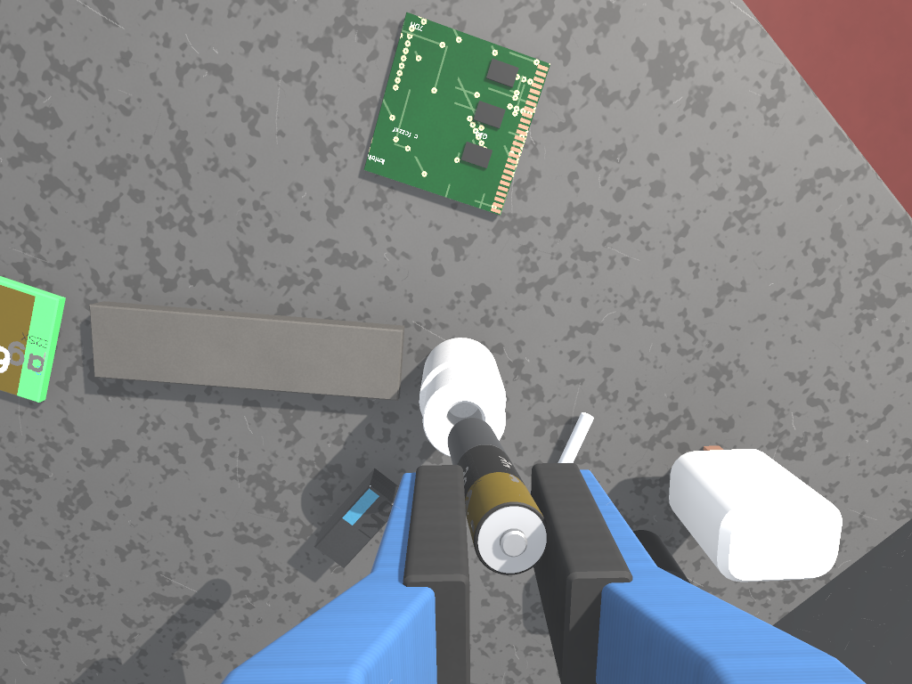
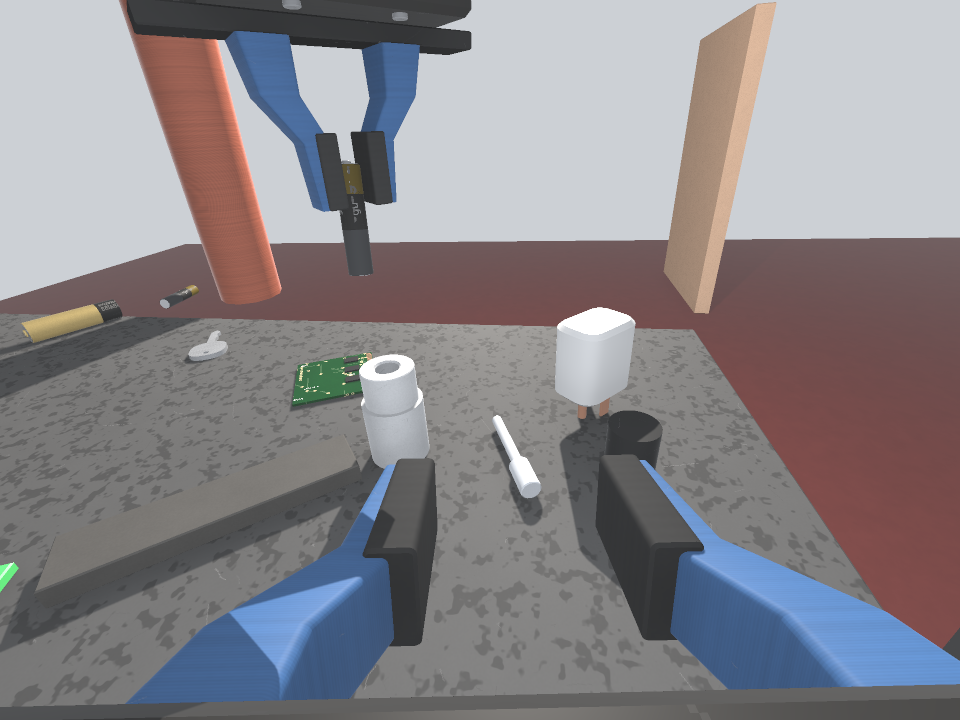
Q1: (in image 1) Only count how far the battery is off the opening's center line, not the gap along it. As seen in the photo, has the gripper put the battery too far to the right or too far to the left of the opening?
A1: It has put it too far to the right.

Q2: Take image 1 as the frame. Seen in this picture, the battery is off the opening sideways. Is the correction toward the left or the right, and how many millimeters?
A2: Toward the left, 1 mm

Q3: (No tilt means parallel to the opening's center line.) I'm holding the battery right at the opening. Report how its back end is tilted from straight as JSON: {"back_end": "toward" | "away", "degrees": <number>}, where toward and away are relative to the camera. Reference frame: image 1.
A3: {"back_end": "toward", "degrees": 6}

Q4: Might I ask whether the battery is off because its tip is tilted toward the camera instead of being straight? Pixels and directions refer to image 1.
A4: No

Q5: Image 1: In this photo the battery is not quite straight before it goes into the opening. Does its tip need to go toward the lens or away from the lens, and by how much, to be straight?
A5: Toward the lens, 6°

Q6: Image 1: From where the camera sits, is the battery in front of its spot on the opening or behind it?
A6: in front

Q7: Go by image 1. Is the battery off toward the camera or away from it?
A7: toward

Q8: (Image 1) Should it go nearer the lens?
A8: No

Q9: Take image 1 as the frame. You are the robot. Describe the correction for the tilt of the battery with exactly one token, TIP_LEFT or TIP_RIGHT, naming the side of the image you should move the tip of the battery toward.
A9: TIP_RIGHT

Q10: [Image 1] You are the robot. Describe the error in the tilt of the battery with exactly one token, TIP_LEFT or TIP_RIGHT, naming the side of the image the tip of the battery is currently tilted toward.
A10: TIP_LEFT

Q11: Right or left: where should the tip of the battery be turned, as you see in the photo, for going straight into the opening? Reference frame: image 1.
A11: right
